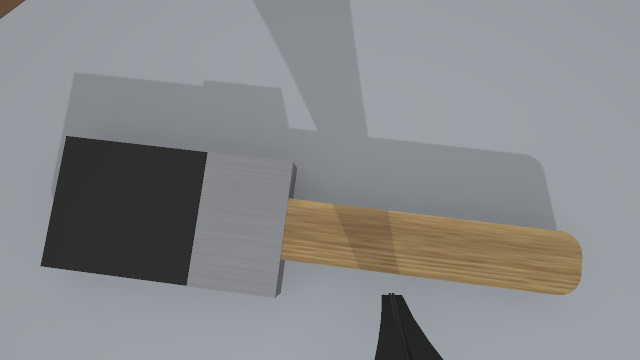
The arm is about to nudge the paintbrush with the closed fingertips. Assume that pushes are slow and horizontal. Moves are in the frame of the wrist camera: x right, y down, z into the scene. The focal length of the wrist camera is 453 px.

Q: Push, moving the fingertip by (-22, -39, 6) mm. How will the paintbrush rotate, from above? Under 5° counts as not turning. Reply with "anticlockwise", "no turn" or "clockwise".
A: anticlockwise

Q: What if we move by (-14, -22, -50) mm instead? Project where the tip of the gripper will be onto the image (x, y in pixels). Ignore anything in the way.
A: (358, 260)

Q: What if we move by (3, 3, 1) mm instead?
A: (401, 311)

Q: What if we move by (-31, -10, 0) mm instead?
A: (285, 268)
